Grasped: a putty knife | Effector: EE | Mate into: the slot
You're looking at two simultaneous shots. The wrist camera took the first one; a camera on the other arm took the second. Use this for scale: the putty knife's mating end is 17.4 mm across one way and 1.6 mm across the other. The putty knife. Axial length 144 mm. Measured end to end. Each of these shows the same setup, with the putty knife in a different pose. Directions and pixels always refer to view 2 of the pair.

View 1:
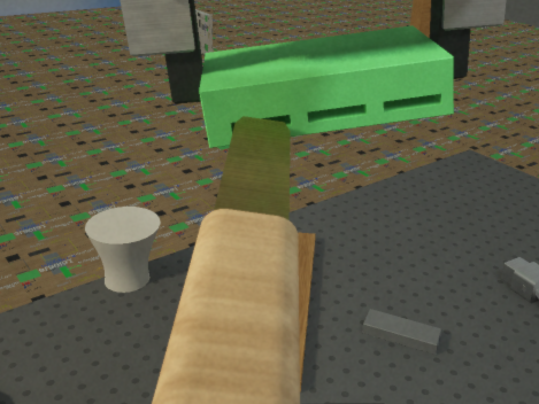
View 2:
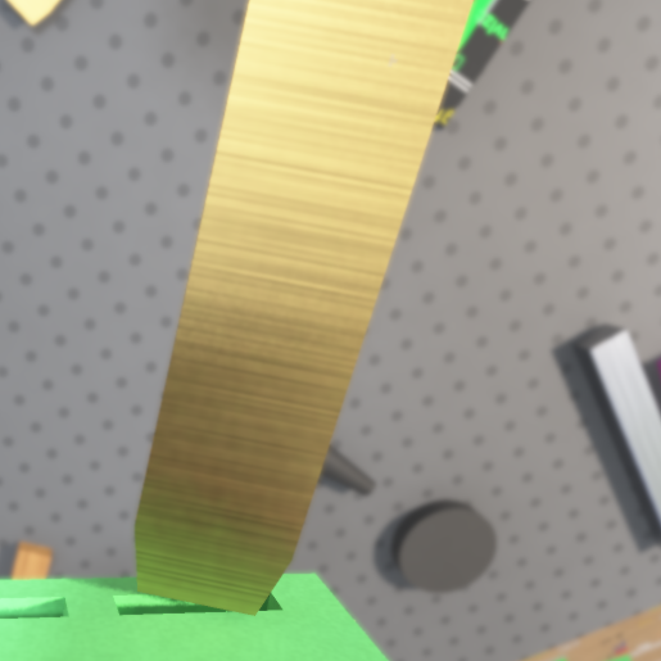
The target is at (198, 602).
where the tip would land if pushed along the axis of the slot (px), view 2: (194, 611)
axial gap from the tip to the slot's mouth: 1.4 mm

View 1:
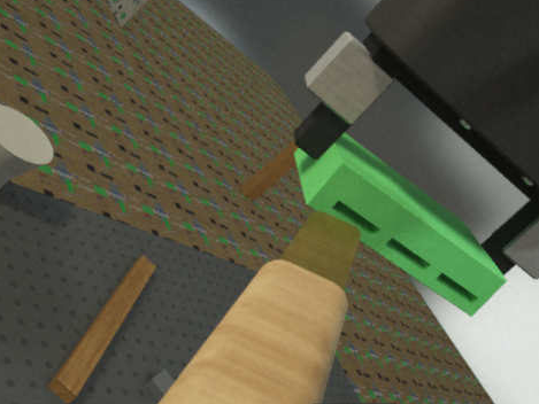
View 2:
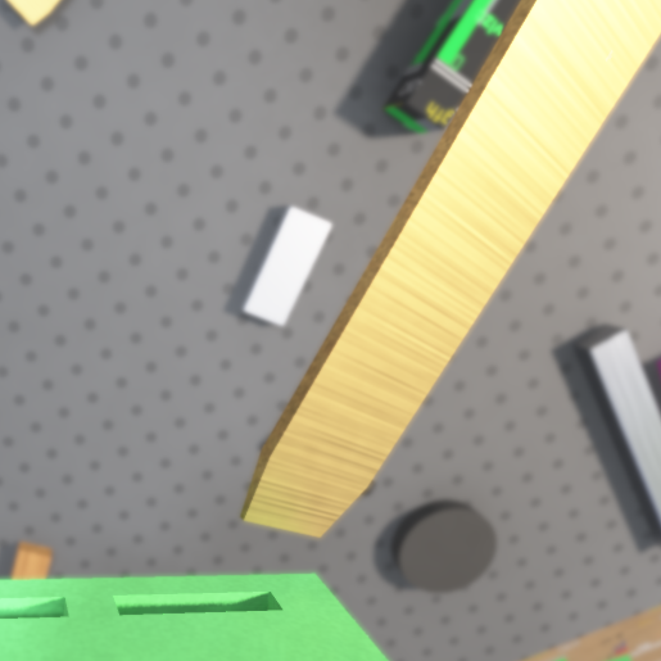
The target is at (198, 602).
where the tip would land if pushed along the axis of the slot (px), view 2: (267, 594)
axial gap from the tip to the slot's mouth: 9.2 mm

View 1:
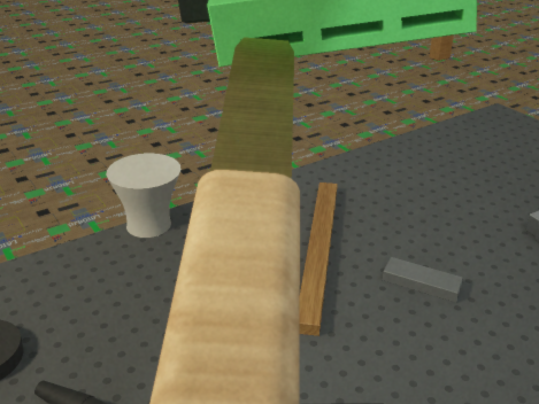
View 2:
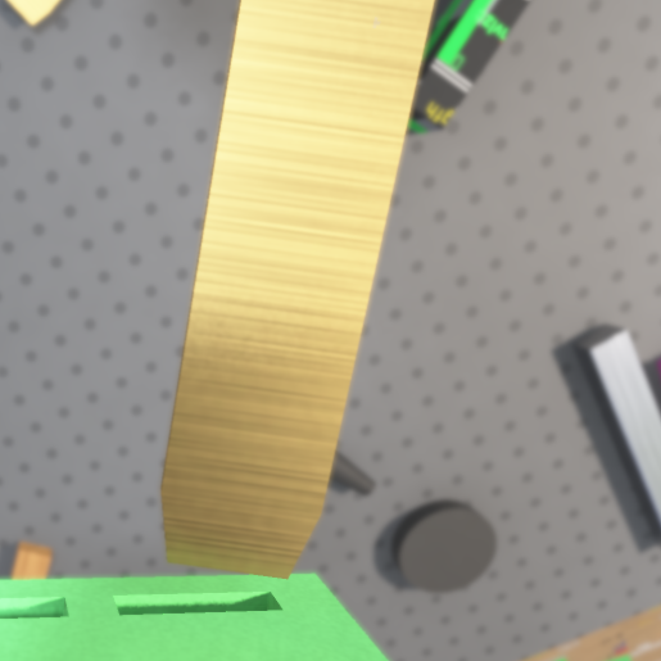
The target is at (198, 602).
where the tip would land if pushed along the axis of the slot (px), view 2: (218, 614)
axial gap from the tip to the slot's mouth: 5.9 mm

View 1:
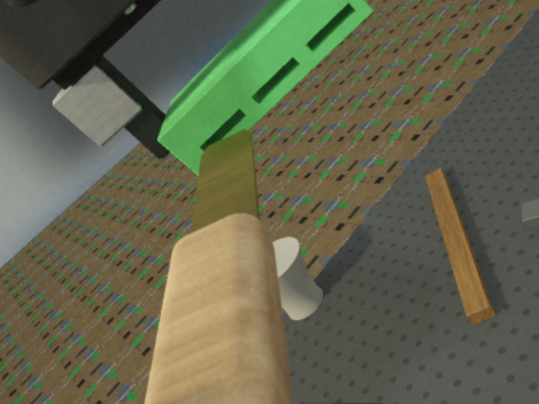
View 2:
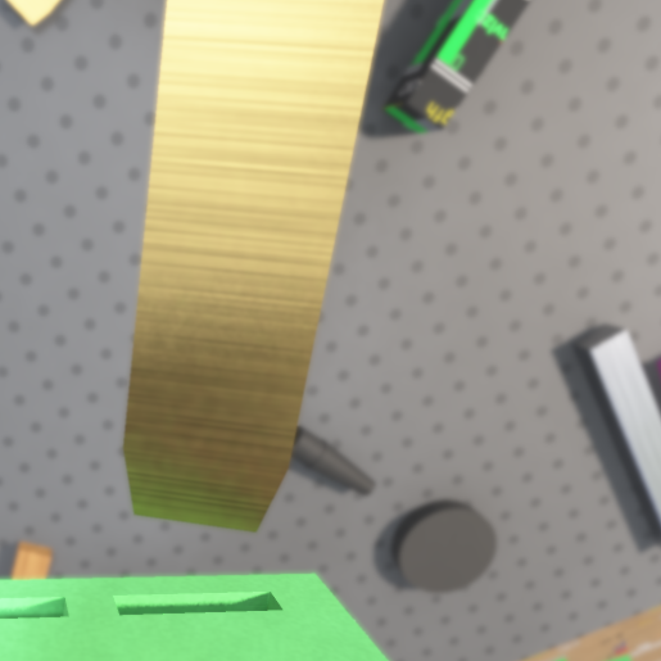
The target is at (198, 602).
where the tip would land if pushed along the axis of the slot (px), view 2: (182, 602)
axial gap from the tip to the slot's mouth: 10.6 mm

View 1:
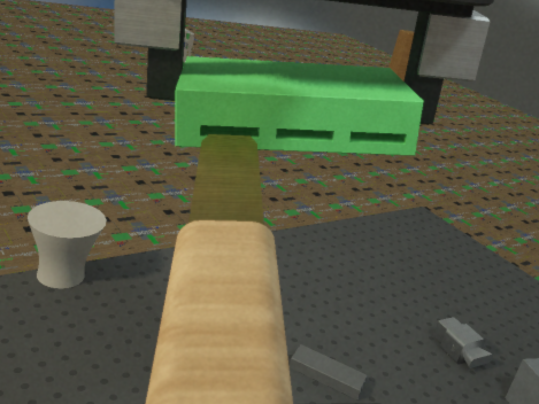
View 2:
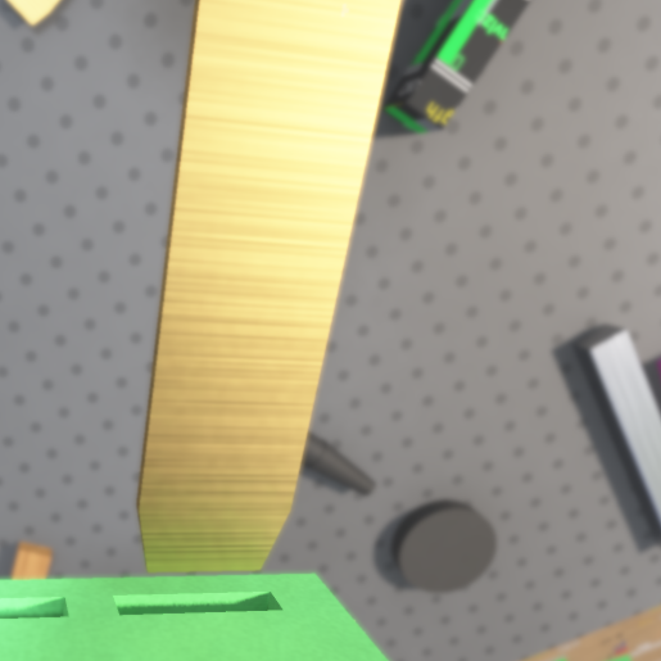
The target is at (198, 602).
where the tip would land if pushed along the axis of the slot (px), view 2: (198, 602)
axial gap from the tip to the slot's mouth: 4.5 mm

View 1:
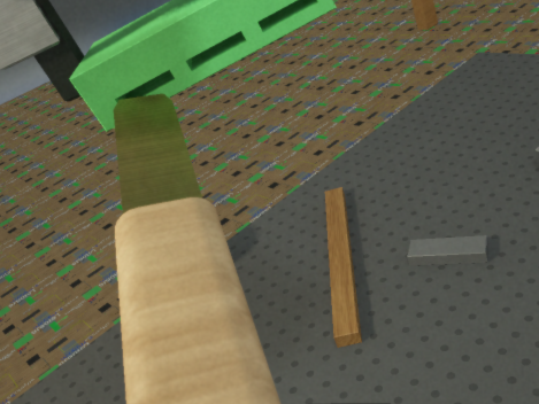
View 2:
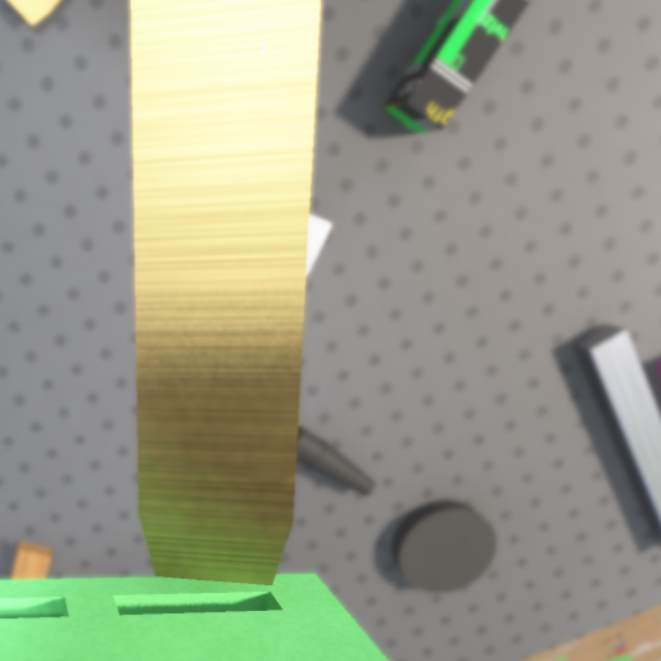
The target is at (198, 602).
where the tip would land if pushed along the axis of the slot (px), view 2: (210, 596)
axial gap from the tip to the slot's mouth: 2.4 mm
